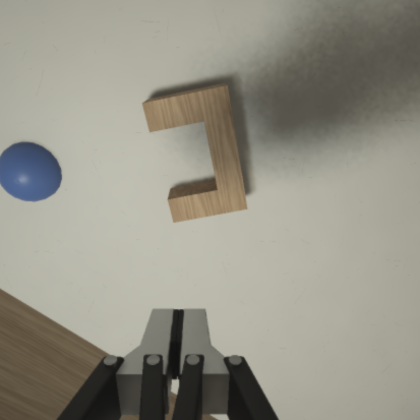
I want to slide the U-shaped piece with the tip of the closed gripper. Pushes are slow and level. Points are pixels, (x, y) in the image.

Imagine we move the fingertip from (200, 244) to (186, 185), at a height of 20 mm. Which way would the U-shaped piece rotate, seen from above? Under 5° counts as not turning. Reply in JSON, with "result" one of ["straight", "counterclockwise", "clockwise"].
{"result": "clockwise"}
